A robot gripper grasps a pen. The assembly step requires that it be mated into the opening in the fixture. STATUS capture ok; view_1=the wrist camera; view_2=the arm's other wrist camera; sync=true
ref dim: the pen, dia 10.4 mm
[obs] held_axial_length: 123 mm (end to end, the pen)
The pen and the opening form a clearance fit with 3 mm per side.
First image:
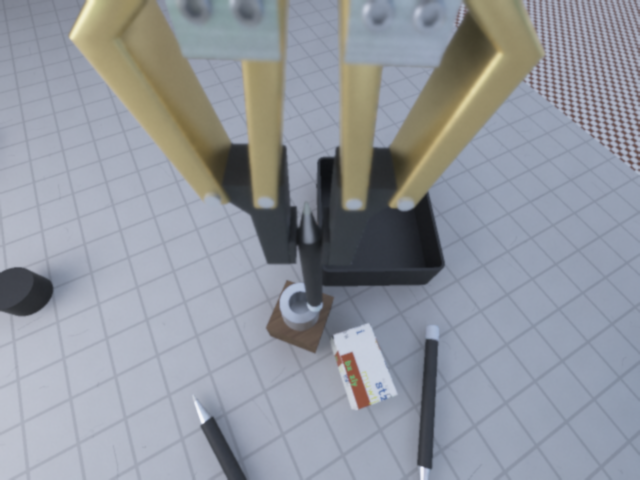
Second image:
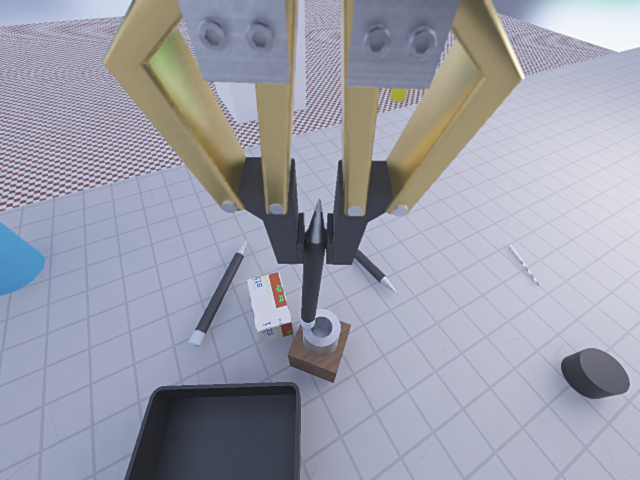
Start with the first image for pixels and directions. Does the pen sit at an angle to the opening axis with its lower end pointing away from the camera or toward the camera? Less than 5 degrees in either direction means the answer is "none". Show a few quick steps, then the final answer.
Lower end at (315, 304)
50 mm back along its center line: (312, 279)
If it were straight, that would be at (317, 279)
The difference has a component of 0.3 px away from the camera
At about 1.75 px/mm, that's 0.3 / 1.75 = 0.2 mm
Its top leans asin(0.2 / 50) = 0° that way
Answer: none
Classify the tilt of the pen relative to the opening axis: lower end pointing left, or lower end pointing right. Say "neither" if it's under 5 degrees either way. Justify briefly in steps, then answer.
Lower end at (315, 304)
50 mm back along its center line: (312, 279)
If it were straight, that would be at (317, 279)
The difference has a component of 4.4 px left
At about 1.84 px/mm, that's 4.4 / 1.84 = 2.4 mm
Its top leans asin(2.4 / 50) = 3° that way, so its lower end points right
Answer: neither
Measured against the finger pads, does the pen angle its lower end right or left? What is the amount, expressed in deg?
Right, 3 degrees
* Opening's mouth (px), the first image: (300, 302)
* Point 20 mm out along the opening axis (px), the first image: (299, 293)
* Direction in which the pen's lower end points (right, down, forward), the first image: [0.01, 0.46, 0.89]
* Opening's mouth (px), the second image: (321, 326)
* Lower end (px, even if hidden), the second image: (307, 322)
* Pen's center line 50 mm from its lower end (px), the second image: (310, 290)
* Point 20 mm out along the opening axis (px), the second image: (322, 315)
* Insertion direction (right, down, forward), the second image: [-0.04, 0.62, 0.79]
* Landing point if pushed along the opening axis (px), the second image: (307, 324)
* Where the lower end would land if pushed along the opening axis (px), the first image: (315, 305)
